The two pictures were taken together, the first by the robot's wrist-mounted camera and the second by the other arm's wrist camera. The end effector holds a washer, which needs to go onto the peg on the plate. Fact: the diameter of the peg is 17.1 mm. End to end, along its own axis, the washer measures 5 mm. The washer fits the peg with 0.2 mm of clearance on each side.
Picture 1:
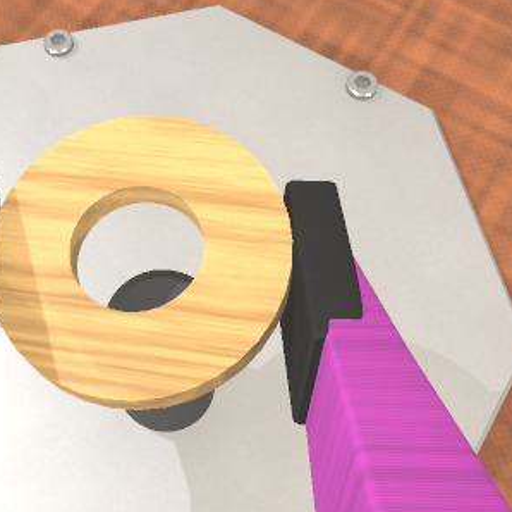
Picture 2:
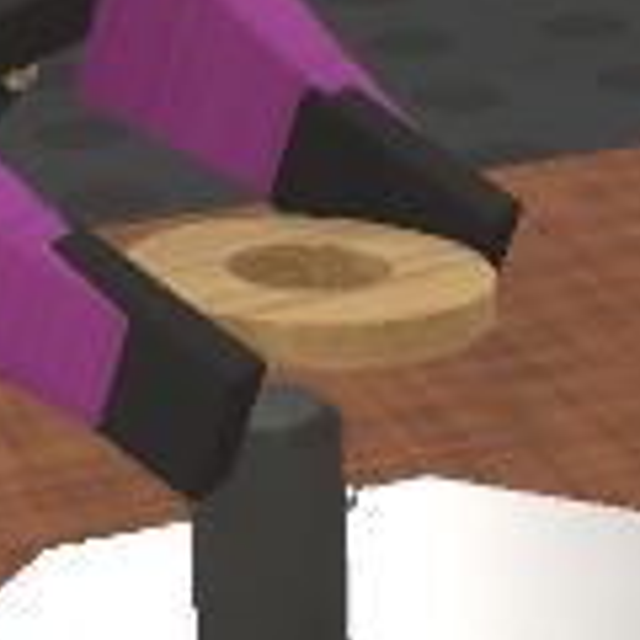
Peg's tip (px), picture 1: (162, 320)
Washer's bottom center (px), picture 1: (141, 261)
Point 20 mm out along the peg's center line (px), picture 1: (159, 266)
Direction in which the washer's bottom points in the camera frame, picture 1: [0.16, 0.45, 0.88]
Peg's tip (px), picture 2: (263, 405)
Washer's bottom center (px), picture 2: (306, 311)
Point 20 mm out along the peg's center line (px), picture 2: (255, 231)
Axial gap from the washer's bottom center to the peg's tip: 10.9 mm
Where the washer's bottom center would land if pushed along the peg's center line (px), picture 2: (310, 405)
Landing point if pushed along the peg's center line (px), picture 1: (144, 291)
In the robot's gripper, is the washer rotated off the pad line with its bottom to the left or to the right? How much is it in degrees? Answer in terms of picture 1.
Right, 9°
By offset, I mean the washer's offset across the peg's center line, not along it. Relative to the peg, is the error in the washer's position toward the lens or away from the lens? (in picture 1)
Away from the lens
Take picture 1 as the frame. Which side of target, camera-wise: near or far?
Far.
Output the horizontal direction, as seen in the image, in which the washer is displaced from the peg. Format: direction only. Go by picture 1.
left
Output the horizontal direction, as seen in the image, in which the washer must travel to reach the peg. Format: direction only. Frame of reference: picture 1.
right
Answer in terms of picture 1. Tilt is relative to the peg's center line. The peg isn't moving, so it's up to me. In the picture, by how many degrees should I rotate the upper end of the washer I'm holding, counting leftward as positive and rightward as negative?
-6°
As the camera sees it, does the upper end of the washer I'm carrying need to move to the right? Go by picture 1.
Yes
